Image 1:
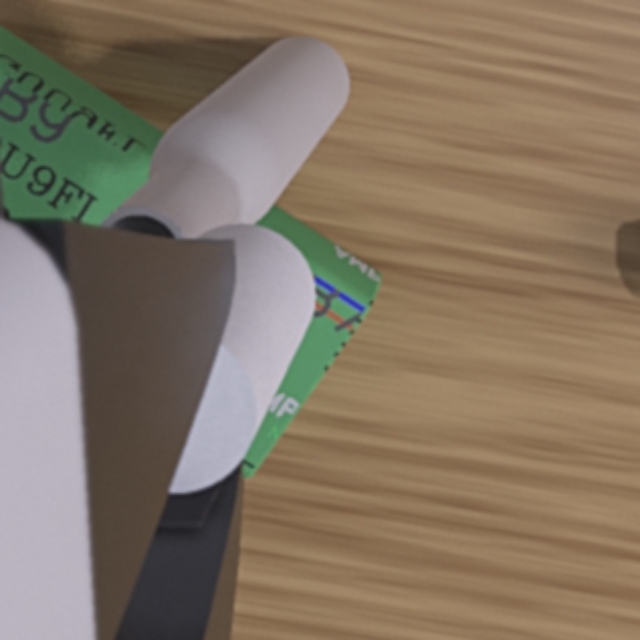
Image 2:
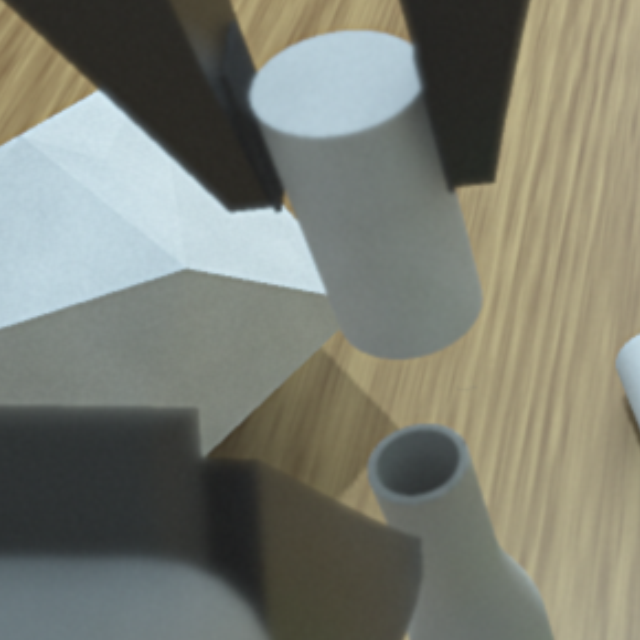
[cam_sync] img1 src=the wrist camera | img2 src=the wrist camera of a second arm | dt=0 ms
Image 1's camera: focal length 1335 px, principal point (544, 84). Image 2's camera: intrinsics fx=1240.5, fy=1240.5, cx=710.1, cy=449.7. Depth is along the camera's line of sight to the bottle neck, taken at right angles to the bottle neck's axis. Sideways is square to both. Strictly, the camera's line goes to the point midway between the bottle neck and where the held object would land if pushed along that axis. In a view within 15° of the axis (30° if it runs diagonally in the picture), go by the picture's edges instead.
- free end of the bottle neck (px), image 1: (140, 252)
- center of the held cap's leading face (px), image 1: (243, 292)
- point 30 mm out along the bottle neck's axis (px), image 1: (47, 349)
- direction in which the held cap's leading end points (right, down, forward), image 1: [0.01, -0.20, 0.98]
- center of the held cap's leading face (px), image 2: (411, 307)
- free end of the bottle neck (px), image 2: (418, 461)
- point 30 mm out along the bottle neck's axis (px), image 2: (347, 270)
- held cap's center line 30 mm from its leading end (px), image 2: (340, 87)
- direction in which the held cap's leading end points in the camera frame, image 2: [0.04, 0.61, 0.79]
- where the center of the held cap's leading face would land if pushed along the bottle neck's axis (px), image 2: (429, 365)
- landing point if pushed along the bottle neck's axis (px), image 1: (262, 263)
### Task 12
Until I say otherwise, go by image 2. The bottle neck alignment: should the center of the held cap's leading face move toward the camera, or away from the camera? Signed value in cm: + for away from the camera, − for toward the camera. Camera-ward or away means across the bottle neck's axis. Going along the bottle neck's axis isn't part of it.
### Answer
-1.39
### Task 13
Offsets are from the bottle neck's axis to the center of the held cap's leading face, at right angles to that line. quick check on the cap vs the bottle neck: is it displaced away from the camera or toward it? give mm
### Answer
away from the camera, 13.9 mm
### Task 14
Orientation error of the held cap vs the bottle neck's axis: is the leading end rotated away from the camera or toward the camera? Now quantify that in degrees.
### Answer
0.0°
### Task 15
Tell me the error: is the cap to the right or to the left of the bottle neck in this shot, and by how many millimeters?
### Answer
To the right, 4.9 millimeters
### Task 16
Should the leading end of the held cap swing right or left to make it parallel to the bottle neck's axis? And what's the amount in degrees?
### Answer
0.0°
